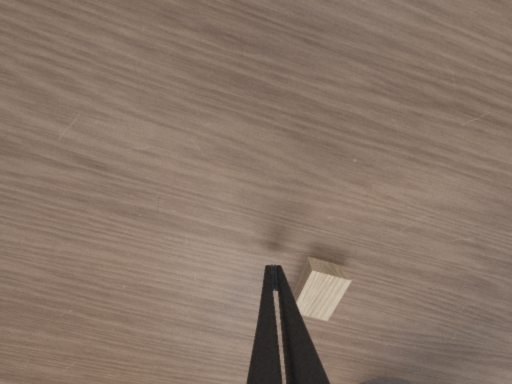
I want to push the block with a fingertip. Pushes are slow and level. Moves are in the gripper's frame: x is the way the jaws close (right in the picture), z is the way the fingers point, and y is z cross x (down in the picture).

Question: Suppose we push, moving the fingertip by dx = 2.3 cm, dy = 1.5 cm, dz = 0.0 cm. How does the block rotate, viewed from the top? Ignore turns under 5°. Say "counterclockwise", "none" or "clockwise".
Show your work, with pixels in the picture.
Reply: The push goes from [273, 267] to [306, 286].
In the picture, it goes mostly right.
The center of mass is at [317, 289].
The push's line passes through the center of mass.
Pushing right, through the center of mass, slides it with almost no turn.
Answer: none
